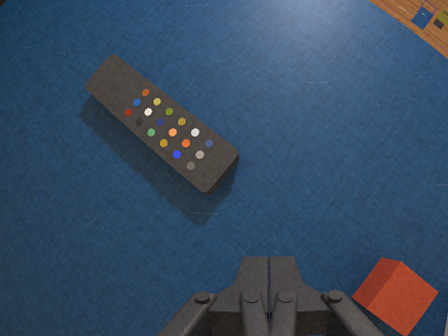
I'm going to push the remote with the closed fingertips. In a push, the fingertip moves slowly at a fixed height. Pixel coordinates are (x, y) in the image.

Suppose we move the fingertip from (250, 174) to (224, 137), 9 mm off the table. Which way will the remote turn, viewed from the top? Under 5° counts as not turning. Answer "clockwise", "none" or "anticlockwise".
anticlockwise

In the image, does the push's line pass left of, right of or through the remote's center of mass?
Right of it
